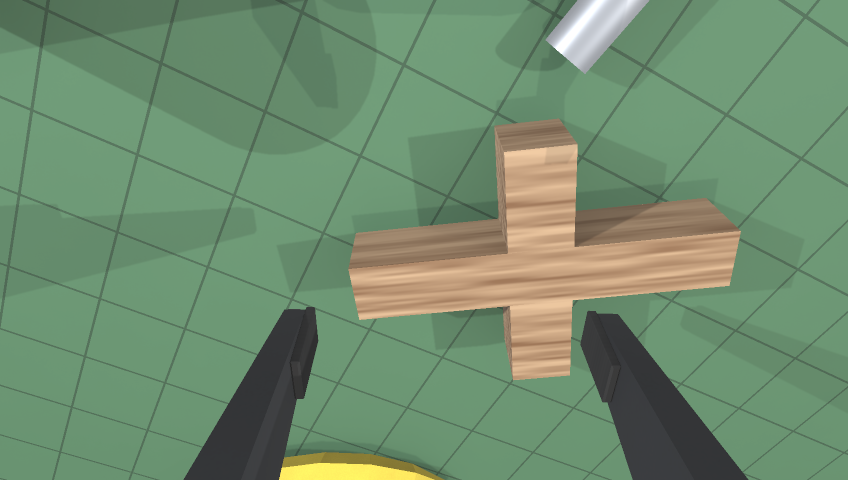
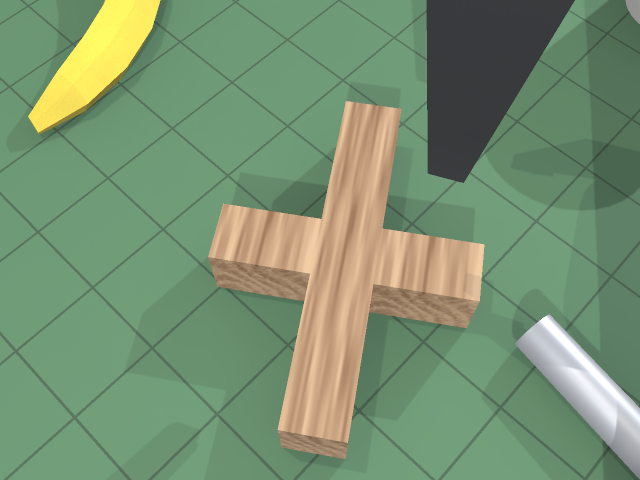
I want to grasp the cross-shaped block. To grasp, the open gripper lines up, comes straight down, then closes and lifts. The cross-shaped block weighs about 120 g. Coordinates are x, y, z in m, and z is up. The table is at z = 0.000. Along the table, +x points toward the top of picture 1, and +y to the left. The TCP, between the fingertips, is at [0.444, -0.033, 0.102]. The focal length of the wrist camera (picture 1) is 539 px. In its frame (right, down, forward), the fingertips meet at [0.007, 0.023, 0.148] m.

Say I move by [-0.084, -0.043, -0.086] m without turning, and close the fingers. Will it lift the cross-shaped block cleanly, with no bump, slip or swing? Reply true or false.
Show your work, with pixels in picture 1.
Open fingertips: [451, 347] and [599, 349]
Their height above the table: 0.017 m
Way in: clear.
The fingers overlap it by 0.014 m from their tips.
Width at the pads: 0.027 m
Once gripped, the pads press on it head-on.
Weight: about 120 g
Center of mass: [534, 258], 0.053 m horizontally from the middle of where it's gripped
The pads can hold that.
Answer: true

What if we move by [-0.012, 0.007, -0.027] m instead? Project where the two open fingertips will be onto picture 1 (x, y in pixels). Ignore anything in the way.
[313, 300] and [534, 303]

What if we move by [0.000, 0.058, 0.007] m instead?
[90, 341] and [369, 345]
